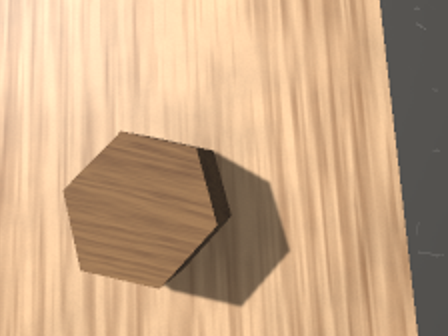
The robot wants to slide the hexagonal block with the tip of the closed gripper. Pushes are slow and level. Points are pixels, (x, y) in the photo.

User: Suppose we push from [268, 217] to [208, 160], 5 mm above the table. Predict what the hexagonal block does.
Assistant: It slides, and turns counterclockwise by about 25° (seen from above).
